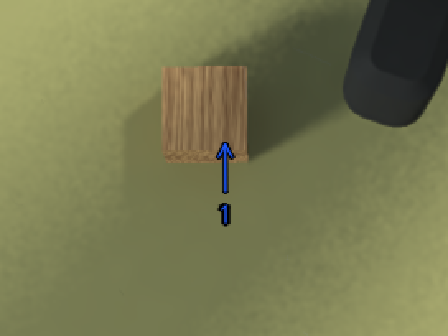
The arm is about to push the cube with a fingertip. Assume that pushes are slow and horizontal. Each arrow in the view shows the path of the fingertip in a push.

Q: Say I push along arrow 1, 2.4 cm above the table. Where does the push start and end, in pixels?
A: From (225, 191) to (225, 143)

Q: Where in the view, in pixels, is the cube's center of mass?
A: (205, 115)

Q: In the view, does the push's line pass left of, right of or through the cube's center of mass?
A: Right of it

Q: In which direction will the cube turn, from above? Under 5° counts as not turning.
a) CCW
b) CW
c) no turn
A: a
